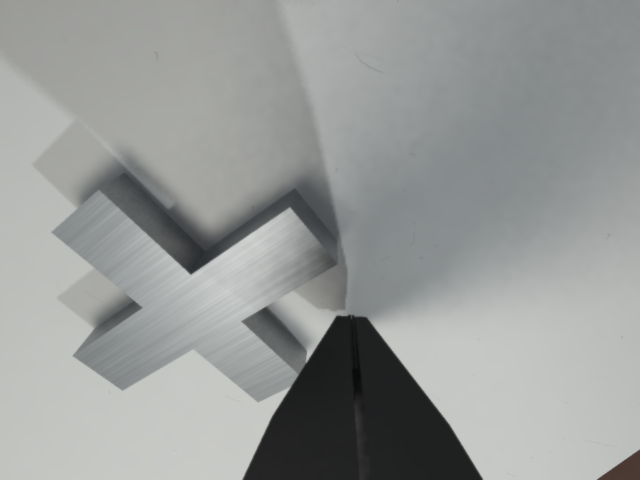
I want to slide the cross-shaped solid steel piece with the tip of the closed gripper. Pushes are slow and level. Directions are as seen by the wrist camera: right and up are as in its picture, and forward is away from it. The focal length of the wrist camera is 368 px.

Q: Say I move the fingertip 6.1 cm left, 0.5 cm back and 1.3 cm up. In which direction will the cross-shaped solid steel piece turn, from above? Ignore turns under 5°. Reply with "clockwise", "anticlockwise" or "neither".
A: neither

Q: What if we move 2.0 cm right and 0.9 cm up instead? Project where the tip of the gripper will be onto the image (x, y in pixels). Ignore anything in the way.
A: [402, 306]

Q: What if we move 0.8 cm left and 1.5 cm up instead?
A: [329, 291]

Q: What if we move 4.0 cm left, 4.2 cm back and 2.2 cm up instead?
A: [205, 288]

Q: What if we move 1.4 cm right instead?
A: [387, 331]

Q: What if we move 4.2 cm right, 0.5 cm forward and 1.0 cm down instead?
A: [457, 354]
